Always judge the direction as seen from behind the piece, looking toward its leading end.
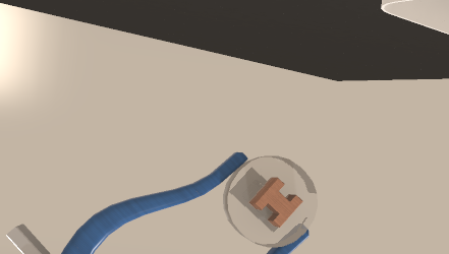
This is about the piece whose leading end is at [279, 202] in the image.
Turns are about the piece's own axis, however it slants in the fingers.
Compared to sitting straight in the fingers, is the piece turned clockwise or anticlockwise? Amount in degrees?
clockwise, 7°
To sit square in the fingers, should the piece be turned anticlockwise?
yes
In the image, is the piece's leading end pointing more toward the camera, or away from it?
toward
